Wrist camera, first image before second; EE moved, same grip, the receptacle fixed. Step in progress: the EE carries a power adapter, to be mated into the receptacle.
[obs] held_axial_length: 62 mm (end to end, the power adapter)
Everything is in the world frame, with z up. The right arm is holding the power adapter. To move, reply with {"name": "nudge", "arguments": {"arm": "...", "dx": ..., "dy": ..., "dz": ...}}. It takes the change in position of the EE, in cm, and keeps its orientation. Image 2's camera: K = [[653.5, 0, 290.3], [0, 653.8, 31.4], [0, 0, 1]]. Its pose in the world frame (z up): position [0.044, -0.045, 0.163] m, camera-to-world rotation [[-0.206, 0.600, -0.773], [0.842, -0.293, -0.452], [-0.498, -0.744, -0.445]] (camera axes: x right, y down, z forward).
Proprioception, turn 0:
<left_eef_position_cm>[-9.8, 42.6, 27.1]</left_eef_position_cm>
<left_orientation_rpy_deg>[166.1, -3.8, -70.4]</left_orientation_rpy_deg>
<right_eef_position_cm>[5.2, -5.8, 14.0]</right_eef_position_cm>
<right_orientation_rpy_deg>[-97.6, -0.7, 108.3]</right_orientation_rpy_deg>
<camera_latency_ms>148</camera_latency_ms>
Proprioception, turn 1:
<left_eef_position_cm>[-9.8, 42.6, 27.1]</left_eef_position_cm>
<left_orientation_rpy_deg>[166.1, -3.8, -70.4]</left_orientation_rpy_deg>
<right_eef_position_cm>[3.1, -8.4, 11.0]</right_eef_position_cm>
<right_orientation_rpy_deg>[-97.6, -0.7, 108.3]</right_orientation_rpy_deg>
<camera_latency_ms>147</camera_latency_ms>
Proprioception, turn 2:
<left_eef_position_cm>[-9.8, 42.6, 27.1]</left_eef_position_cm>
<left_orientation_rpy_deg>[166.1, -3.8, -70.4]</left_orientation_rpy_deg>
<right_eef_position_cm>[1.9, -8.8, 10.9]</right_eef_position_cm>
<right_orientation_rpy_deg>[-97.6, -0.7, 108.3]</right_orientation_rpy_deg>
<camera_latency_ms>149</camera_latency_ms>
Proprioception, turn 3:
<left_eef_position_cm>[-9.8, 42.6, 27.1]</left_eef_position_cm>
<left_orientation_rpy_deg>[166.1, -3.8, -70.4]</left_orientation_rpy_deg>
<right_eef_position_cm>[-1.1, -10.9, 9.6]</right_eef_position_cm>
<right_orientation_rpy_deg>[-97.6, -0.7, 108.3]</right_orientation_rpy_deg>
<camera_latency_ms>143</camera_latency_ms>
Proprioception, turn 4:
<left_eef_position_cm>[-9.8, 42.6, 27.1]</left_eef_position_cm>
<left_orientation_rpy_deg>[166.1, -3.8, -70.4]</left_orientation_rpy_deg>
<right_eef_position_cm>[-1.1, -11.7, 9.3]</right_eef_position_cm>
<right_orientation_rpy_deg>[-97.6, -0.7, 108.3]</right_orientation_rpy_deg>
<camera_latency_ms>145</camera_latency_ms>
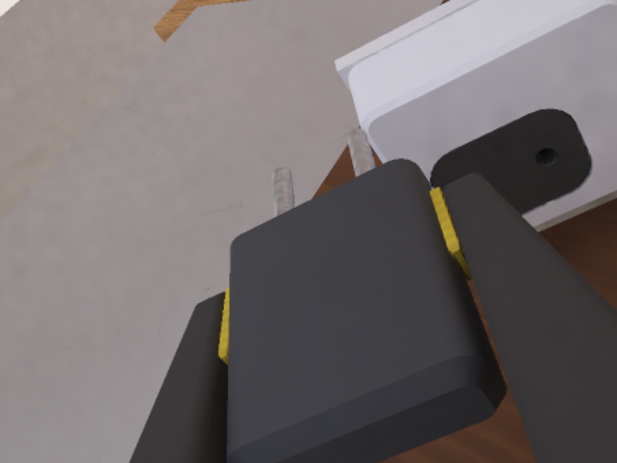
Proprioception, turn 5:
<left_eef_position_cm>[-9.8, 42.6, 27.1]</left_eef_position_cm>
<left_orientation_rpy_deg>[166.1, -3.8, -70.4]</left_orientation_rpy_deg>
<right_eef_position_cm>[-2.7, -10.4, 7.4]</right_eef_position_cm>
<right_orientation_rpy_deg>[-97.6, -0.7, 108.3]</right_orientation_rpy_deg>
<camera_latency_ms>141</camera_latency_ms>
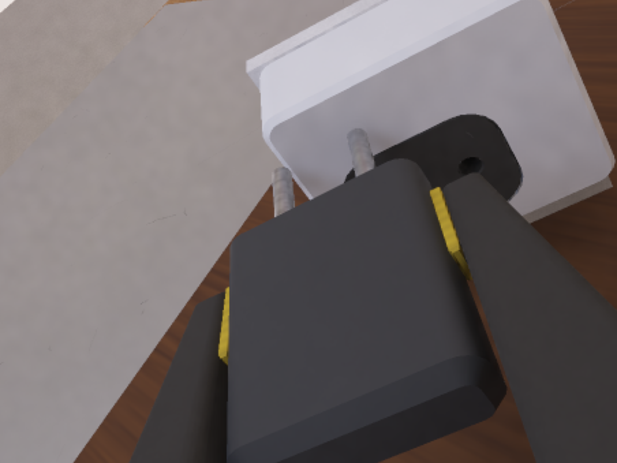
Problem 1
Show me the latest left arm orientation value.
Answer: [166.1, -3.8, -70.4]

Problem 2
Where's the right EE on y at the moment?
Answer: -10.4

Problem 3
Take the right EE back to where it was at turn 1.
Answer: {"name": "nudge", "arguments": {"arm": "right", "dx": 5.8, "dy": 2.0, "dz": 3.6}}

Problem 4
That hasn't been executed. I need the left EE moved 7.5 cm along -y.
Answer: {"name": "nudge", "arguments": {"arm": "left", "dx": 0.0, "dy": -7.5, "dz": 0.0}}

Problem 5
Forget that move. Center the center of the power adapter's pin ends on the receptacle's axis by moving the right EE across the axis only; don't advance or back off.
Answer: {"name": "nudge", "arguments": {"arm": "right", "dx": -0.6, "dy": 1.7, "dz": -2.4}}
